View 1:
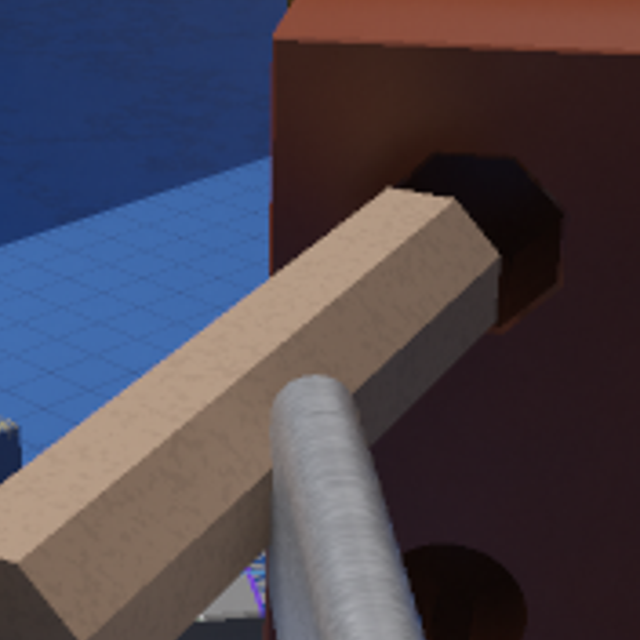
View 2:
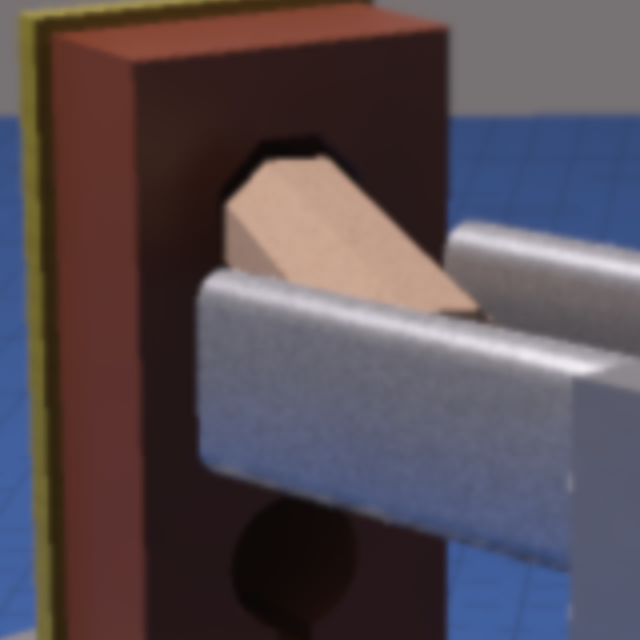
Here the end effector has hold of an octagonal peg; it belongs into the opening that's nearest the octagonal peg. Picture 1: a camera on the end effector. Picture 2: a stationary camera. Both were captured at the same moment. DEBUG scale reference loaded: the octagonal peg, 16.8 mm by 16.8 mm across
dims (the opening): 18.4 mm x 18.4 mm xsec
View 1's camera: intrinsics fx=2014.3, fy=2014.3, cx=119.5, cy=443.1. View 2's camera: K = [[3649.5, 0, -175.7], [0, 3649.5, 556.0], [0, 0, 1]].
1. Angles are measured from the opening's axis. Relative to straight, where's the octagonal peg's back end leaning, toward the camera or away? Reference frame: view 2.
It's leaning toward the camera.
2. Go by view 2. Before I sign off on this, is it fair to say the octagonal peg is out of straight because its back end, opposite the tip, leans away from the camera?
No
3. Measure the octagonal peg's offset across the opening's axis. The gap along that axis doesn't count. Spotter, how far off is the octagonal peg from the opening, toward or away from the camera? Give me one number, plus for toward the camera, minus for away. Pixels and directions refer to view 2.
+4 mm
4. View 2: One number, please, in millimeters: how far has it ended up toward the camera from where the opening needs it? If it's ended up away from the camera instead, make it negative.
+4 mm
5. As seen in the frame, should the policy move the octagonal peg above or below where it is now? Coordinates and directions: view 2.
Above
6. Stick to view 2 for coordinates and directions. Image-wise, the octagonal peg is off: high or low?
Low
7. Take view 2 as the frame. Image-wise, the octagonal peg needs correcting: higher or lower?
Higher
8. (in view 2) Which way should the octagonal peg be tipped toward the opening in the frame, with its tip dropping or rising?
dropping
